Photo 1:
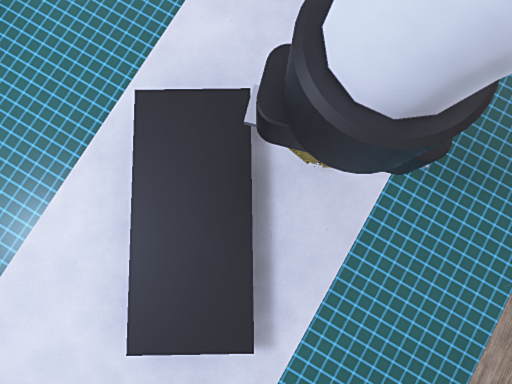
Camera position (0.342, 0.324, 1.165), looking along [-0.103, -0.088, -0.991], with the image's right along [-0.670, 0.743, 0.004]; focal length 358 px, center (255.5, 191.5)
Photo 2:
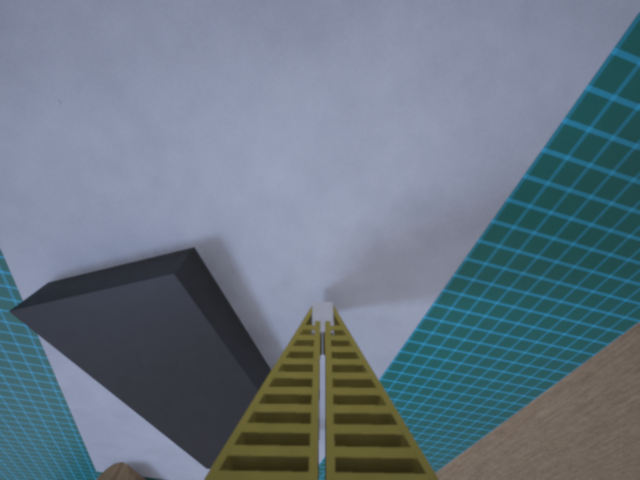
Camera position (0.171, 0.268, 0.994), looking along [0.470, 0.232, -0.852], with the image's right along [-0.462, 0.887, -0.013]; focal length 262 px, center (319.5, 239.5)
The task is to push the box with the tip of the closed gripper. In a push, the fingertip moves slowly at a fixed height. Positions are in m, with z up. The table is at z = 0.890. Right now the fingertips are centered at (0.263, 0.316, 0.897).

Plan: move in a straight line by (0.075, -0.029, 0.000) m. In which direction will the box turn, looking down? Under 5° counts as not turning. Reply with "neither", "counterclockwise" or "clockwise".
neither
